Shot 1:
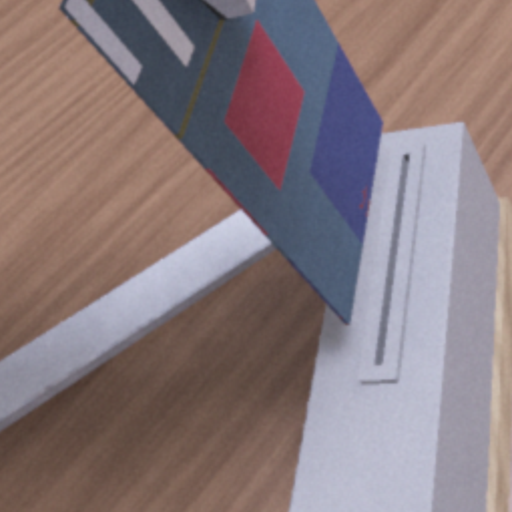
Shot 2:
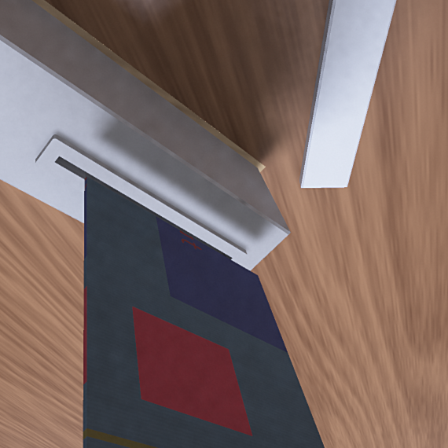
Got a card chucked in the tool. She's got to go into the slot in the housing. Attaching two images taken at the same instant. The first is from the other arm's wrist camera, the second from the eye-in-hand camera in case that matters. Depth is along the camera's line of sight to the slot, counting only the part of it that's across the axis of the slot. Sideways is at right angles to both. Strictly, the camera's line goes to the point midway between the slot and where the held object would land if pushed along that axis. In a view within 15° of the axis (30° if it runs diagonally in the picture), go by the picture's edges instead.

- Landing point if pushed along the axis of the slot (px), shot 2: (176, 213)
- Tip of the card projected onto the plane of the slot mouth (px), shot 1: (380, 234)
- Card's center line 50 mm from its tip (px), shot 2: (222, 409)
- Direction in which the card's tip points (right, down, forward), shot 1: [0.29, 0.57, 0.77]
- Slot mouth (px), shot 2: (153, 215)
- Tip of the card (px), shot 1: (366, 215)
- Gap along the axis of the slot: 8 mm
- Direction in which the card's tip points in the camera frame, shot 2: [-0.19, -0.61, 0.77]
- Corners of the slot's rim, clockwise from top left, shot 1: (402, 155), (410, 154), (382, 362), (374, 363)
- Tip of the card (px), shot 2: (180, 232)

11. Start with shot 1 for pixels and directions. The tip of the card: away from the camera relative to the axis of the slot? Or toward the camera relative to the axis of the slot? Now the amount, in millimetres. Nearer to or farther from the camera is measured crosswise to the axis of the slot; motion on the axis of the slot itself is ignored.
Away, 6 mm
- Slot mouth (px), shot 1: (393, 250)
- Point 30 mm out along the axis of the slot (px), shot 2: (166, 296)
